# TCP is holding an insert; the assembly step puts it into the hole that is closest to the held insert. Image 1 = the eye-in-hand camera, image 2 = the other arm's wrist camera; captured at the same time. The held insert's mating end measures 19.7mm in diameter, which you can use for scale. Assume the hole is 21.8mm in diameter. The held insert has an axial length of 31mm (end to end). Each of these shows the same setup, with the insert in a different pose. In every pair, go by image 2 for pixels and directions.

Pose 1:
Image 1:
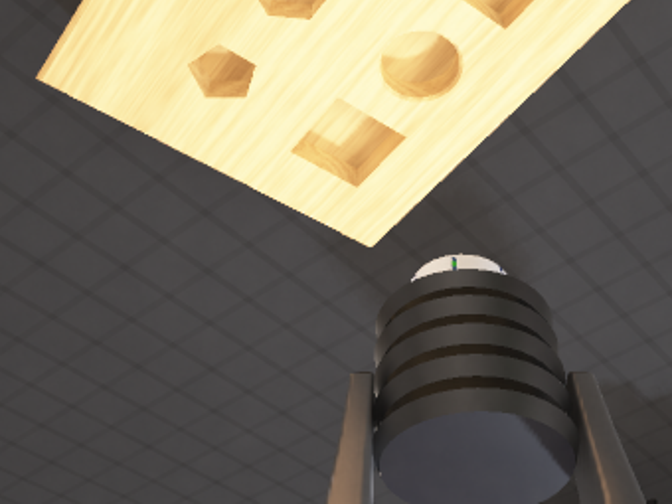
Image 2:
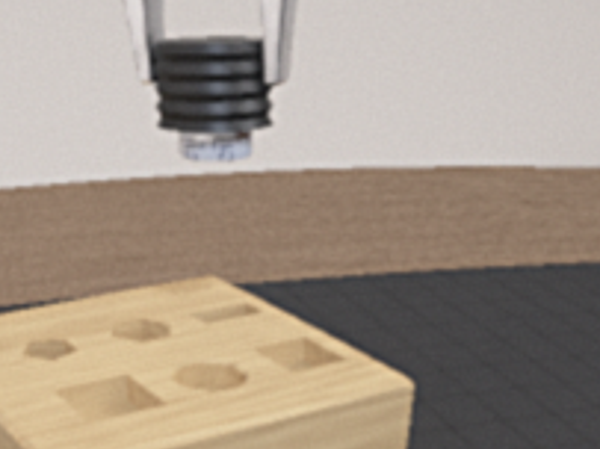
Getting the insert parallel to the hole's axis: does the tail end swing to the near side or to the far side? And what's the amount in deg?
Near side, 1°

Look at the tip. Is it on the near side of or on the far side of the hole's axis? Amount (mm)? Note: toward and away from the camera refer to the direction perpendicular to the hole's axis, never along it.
Near side, 6.5 mm

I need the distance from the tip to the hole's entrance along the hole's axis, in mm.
67.2 mm

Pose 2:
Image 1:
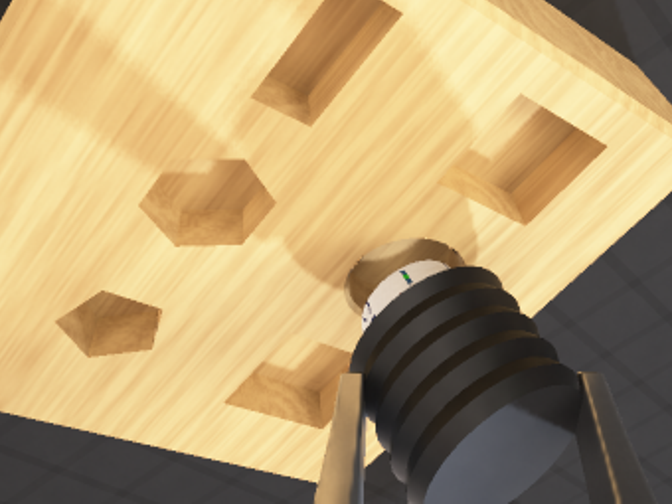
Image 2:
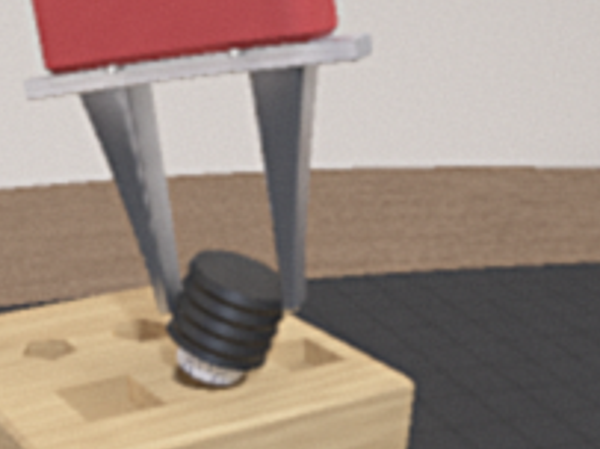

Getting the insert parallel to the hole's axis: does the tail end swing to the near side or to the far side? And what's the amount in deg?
Far side, 6°

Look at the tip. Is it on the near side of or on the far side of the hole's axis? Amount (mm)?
Near side, 0.8 mm

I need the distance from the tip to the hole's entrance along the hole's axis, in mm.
3.1 mm

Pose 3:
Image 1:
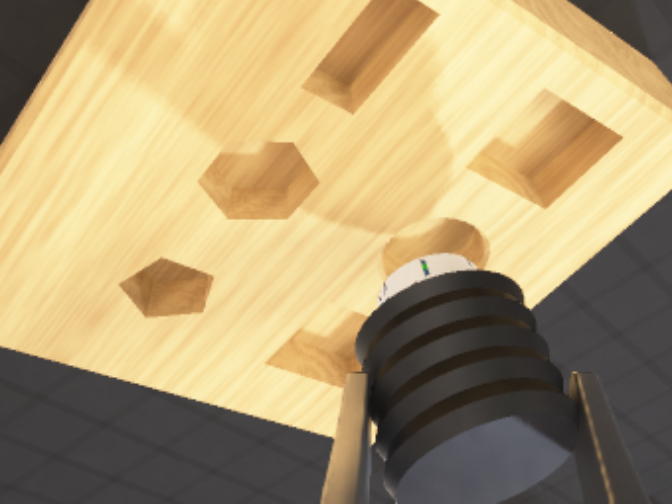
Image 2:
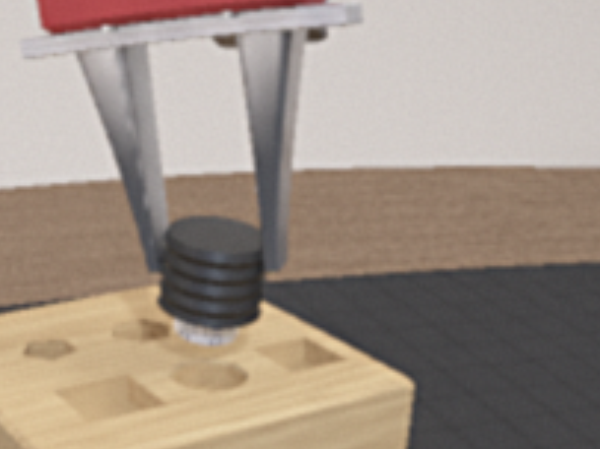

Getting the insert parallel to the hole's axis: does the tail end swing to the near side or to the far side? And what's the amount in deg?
Far side, 6°

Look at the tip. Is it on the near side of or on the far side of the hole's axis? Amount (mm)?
Far side, 6.9 mm

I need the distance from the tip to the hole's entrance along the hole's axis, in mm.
11.2 mm

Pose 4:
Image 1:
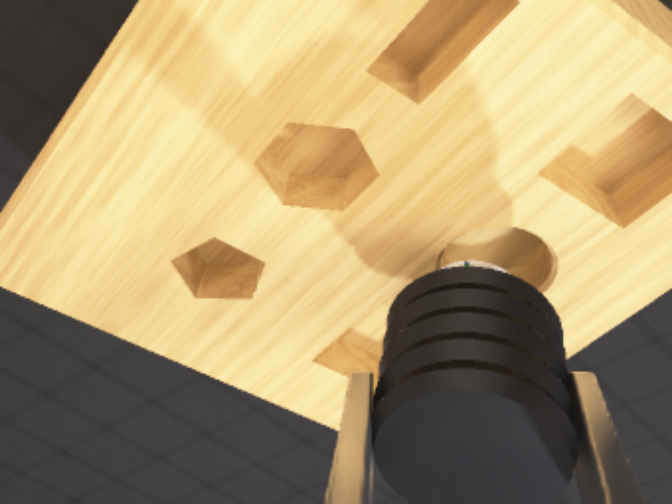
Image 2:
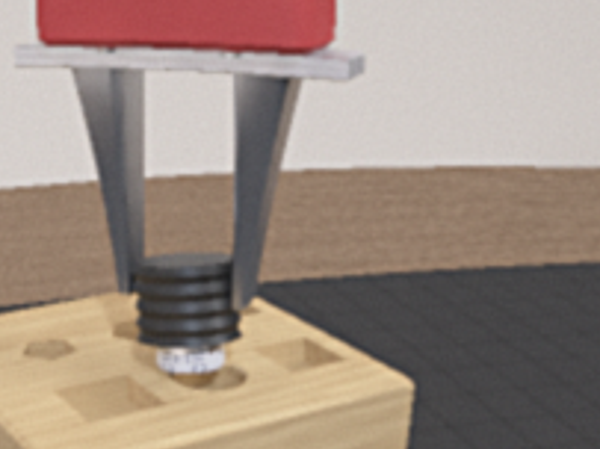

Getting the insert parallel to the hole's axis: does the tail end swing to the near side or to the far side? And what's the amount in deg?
Near side, 9°

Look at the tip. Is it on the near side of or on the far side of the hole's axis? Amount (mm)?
Near side, 1.9 mm

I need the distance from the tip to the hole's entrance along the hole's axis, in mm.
3.8 mm

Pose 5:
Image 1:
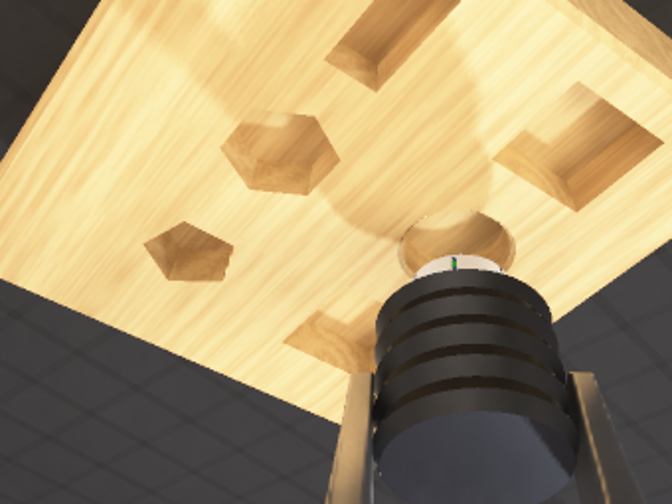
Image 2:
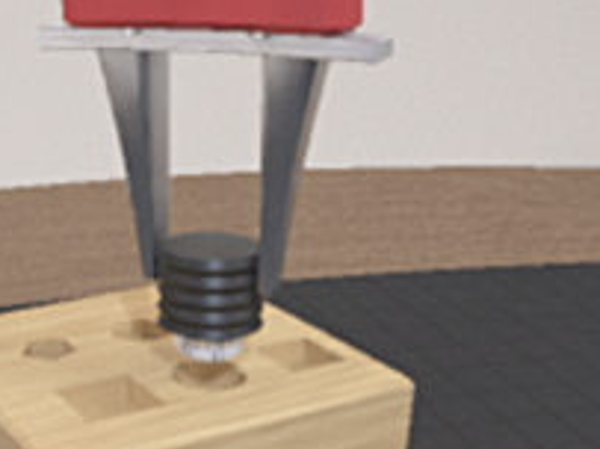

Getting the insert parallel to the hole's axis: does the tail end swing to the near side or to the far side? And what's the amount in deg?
0°

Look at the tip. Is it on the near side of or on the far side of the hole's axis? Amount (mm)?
0.0 mm

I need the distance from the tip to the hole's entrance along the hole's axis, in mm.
8.5 mm
